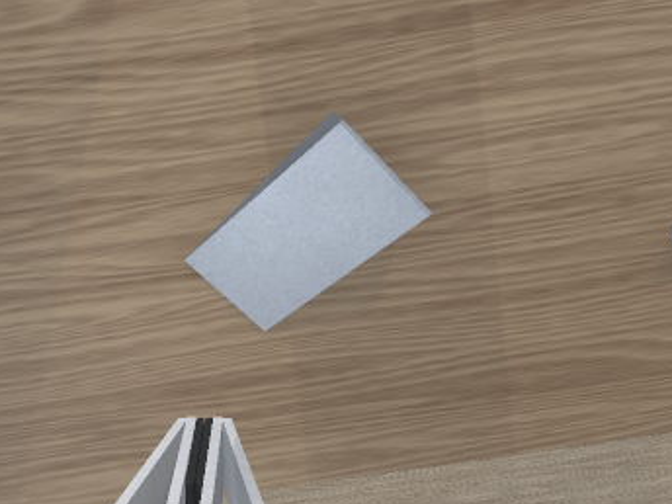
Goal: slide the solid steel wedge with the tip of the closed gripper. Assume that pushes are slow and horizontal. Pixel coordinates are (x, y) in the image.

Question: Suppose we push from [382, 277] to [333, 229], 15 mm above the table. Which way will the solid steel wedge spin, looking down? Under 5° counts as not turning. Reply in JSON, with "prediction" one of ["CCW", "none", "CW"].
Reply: {"prediction": "none"}
